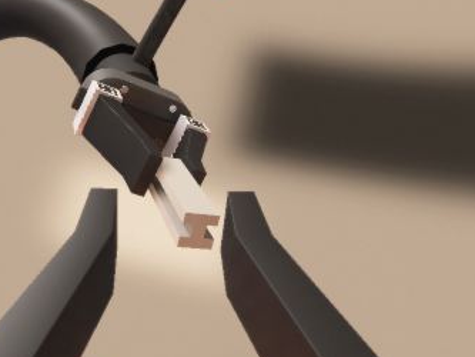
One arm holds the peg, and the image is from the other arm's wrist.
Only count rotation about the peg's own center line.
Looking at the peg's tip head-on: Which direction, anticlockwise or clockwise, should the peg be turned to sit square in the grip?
Clockwise
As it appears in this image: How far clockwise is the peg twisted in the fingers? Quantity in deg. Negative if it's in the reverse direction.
-12
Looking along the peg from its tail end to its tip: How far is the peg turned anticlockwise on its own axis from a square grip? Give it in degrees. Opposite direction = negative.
-12
